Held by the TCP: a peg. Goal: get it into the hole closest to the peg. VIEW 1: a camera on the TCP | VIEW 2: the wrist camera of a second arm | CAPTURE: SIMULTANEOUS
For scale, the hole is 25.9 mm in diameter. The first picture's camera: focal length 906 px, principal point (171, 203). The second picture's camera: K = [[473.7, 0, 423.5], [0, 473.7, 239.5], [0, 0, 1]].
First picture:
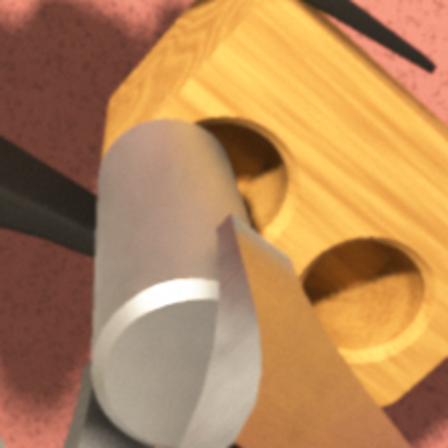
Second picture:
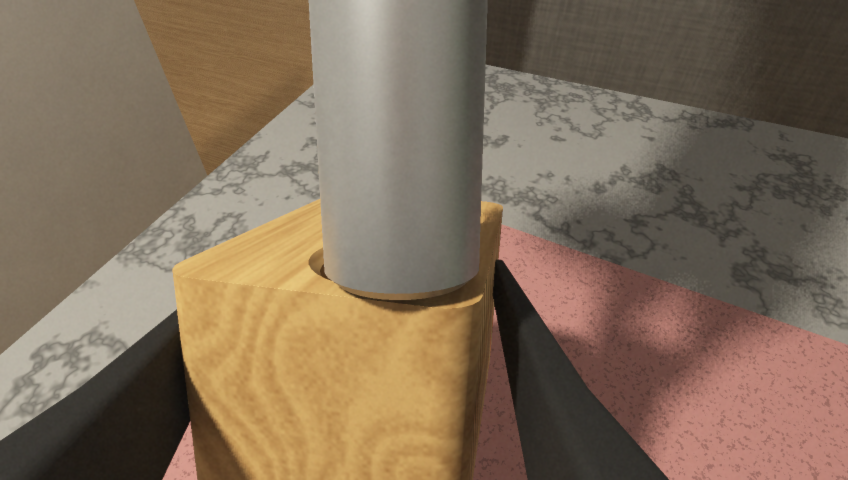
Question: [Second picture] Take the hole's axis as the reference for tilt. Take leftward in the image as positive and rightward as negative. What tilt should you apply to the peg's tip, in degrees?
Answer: 2°
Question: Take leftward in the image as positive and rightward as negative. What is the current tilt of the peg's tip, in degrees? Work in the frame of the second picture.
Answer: -2°
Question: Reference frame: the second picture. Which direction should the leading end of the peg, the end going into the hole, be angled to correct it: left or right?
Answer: left
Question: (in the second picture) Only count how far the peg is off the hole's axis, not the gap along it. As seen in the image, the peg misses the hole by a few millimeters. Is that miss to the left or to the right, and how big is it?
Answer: To the right, 2.2 mm
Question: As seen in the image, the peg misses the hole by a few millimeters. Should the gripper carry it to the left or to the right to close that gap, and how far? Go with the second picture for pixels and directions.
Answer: To the left, 2.2 mm
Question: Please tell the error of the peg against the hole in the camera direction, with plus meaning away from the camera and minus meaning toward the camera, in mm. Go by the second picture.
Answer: -11.2 mm
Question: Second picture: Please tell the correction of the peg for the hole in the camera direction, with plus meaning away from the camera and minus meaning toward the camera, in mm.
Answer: +11.2 mm
